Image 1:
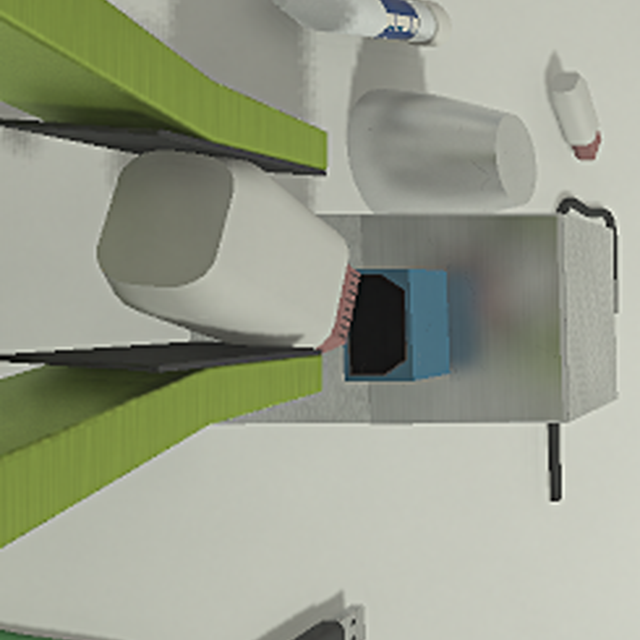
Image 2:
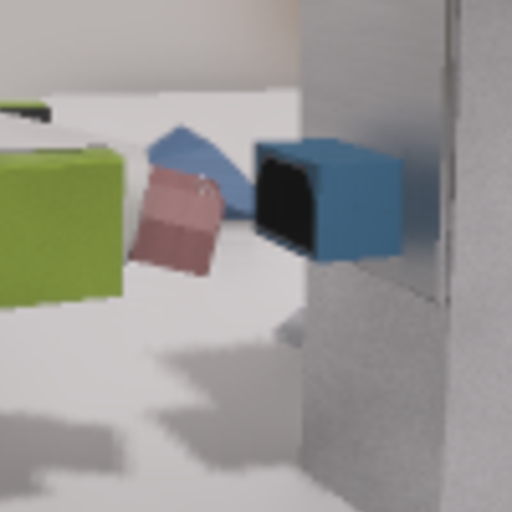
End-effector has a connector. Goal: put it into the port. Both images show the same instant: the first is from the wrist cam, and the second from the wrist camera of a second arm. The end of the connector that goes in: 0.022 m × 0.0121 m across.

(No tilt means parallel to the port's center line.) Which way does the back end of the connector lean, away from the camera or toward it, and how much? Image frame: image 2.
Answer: Away from the camera, 14 degrees.
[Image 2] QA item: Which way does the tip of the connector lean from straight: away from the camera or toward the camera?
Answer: The tip leans 14° toward the camera.
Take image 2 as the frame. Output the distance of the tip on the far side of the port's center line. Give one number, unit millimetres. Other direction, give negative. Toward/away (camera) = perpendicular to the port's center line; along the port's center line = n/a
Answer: 5.4
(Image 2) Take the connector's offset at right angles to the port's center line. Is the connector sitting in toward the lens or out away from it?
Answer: out
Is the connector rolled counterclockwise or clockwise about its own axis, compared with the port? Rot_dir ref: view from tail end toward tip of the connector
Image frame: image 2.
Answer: Clockwise
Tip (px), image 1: (320, 305)
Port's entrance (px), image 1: (376, 325)
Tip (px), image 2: (211, 225)
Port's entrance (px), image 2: (284, 200)
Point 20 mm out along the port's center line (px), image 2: (168, 208)
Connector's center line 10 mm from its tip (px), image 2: (151, 211)
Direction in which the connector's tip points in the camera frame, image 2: [0.97, 0.23, 0.11]
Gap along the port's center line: 10.9 mm
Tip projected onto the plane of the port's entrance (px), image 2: (272, 220)
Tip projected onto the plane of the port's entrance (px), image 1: (356, 305)
